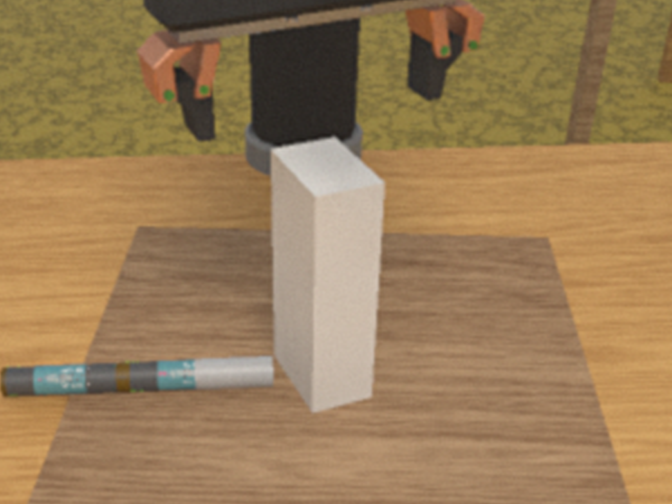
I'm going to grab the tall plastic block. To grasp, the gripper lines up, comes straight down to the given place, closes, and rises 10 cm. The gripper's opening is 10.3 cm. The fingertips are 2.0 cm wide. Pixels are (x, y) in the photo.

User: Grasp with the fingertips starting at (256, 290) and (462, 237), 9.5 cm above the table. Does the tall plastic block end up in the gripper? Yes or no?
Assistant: No
